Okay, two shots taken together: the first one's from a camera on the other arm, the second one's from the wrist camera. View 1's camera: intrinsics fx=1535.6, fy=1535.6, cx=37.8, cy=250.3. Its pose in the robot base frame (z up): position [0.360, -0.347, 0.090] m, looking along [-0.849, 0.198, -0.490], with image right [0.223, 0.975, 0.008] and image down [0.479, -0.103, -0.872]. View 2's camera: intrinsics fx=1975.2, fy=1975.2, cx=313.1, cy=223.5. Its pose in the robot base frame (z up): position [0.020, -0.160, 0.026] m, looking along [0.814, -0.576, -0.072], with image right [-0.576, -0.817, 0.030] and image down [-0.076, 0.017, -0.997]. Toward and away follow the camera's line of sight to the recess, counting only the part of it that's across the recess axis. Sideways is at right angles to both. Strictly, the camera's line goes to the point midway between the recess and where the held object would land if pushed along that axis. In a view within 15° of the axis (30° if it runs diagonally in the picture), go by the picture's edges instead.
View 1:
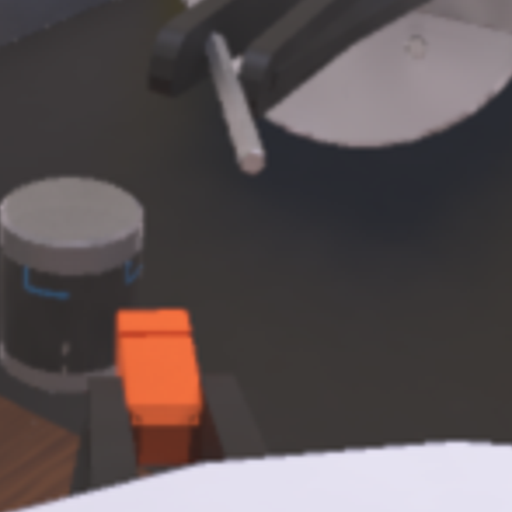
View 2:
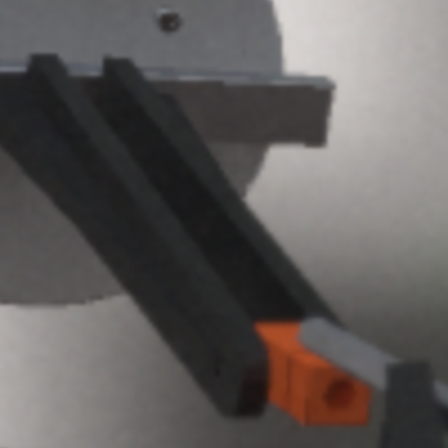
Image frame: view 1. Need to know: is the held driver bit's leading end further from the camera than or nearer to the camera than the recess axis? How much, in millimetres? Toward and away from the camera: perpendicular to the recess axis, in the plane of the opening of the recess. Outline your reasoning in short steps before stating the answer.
View 1: tip at (252, 162), recess at (151, 338)
View 2: tip at (312, 333), recess at (340, 394)
Let g be the gap along the axis, d the offset away from view 1's camera, and s the offset to the right in view 1
s ≈ 17.3 mm
In view 1 it looks 21.6 mm out along the axis: 0.47 g - 0.88 d + 0.09 s = 21.6
In view 2 it looks -5.8 mm out along the axis: 0.45 g + 0.26 d - 0.86 s = -5.8
Solving: g = 25.5 mm, d = -9.2 mm
=> nearer, 9.2 mm
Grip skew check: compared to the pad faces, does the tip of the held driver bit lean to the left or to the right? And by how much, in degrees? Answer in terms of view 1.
right, 22°
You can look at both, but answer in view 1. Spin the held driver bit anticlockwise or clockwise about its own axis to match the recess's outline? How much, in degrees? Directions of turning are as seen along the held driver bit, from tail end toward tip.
Can't tell exactly from this view: probably between 29° clockwise and 1° anticlockwise. A closer look or another angle would help.
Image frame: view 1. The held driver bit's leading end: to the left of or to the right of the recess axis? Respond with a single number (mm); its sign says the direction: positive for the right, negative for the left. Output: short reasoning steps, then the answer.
Tip at (252, 162), recess at (151, 338)
Gap along the axis ≈ 25.3 mm
Pushed straight in, it lands at (278, 240)
Its miss has a component of 144.8 px to the right
Scale that way ≈ 8.38 px/mm
Offset = 144.8 / 8.38 = 17.3 mm
=> 17.3
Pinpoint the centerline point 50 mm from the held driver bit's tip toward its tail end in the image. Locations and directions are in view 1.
(215, 49)
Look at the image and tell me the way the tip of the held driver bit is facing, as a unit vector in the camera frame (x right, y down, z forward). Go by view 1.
[-0.01, 0.42, -0.91]
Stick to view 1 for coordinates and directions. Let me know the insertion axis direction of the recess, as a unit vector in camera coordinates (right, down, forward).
[-0.01, 0.42, -0.91]
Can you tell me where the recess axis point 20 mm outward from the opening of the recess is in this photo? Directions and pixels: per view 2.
(408, 437)
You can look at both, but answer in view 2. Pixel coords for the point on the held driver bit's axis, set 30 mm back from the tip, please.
(434, 402)
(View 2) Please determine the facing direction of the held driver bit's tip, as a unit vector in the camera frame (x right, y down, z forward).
[-0.37, -0.16, 0.92]
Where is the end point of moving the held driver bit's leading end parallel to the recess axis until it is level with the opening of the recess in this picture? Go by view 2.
(231, 288)
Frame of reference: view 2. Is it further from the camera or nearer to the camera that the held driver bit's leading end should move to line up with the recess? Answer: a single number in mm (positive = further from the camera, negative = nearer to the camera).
19.1
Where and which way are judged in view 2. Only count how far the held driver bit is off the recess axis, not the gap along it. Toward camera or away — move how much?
19.1 mm away from the camera.
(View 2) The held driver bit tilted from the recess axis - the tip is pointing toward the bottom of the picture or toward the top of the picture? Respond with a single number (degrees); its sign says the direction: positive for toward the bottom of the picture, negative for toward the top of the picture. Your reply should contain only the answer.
0
